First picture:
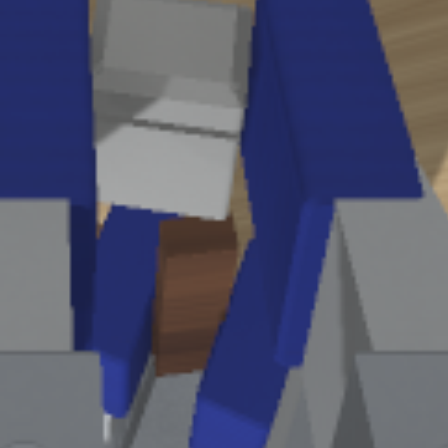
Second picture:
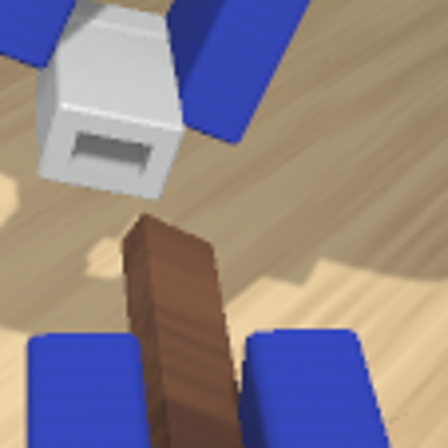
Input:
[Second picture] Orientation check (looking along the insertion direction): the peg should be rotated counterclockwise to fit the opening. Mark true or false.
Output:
True

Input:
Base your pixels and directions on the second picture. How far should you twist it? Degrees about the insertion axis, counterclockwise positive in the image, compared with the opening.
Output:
+16.0

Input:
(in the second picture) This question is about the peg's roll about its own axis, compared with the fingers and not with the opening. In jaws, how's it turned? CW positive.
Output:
+30.4°

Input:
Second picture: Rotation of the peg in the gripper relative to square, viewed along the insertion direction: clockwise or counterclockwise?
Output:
Clockwise

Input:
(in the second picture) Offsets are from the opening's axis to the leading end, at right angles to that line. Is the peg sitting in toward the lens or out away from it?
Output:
out

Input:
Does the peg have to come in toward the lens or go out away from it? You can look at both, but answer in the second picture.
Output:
in

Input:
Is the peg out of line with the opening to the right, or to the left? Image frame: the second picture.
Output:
right
